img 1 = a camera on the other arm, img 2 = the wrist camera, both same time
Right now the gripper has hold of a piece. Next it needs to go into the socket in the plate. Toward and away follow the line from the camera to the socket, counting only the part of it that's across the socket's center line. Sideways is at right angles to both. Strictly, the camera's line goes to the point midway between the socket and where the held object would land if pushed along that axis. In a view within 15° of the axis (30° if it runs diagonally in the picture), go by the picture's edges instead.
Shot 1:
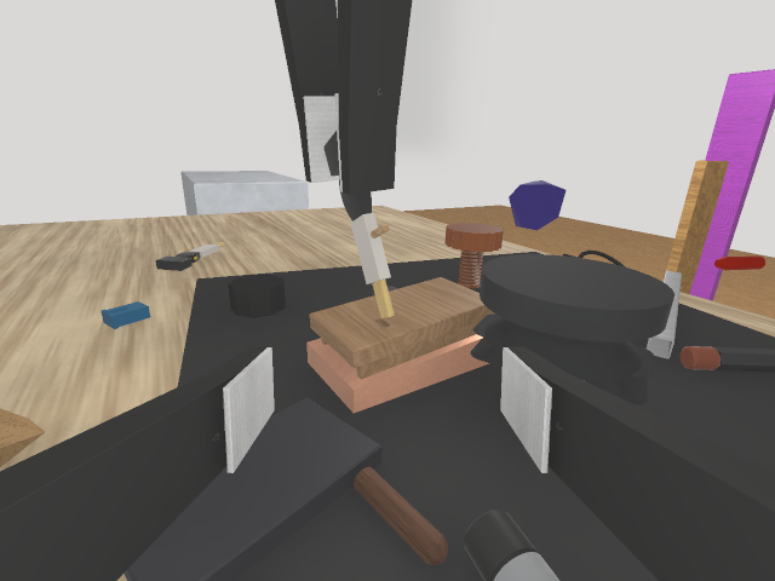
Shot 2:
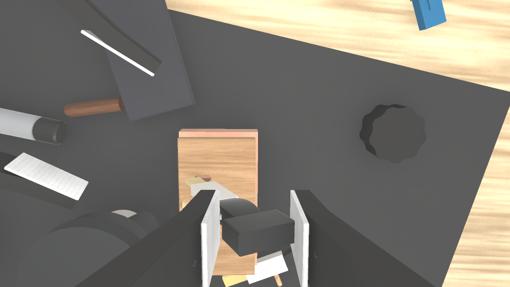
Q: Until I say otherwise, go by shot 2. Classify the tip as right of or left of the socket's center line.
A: Left

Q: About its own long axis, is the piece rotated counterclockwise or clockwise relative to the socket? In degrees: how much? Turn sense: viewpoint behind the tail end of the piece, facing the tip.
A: 0°

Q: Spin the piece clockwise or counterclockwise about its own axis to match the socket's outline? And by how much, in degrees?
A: 0°
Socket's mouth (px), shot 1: (382, 322)
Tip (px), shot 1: (387, 316)
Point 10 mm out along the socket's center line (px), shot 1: (381, 300)
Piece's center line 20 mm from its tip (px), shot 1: (374, 267)
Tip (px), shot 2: (193, 180)
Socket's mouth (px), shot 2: (202, 178)
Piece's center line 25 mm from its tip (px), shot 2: (211, 194)
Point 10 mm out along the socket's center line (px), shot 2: (200, 183)
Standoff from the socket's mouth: 4.4 mm
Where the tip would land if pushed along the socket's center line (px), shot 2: (194, 178)
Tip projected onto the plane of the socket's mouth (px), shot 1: (388, 326)

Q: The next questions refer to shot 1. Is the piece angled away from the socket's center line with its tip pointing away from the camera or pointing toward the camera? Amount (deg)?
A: 23° toward

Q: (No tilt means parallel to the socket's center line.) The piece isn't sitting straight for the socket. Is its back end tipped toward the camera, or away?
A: Away
